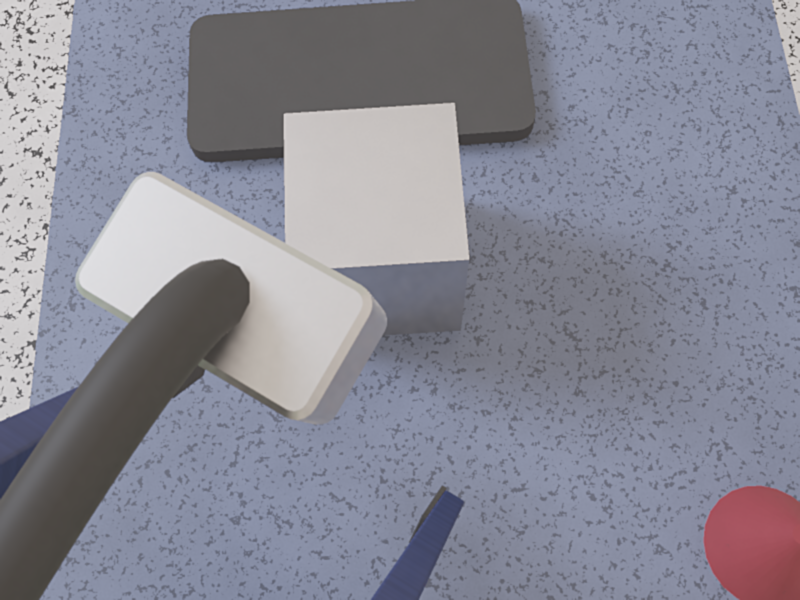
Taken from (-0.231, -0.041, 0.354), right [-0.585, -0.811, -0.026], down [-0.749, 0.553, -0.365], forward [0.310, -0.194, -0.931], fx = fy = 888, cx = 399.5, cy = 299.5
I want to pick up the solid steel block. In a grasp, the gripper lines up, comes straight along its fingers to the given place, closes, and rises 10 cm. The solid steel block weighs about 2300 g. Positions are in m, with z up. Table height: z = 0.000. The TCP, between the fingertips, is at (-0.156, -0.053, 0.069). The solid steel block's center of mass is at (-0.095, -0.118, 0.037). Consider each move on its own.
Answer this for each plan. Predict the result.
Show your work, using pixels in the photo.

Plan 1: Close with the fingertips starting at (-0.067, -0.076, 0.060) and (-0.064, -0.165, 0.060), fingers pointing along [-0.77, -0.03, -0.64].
Open fingertips: (239, 208) and (426, 82)
Their height above the table: 0.060 m
Way in: clear.
The fingers overlap it by 0.020 m from their tips.
They meet a corner or a slope.
That's too steep for friction to hold.
Answer: It slips out of the fingers as they lift.

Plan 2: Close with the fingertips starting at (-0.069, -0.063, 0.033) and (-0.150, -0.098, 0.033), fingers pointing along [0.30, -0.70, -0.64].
Open fingertips: (226, 260) and (419, 368)
Their height above the table: 0.033 m
Way in: clear.
The fingers overlap it by 0.009 m from their tips.
They meet a corner or a slope.
That's too steep for friction to hold.
Answer: It slips out of the fingers as they lift.
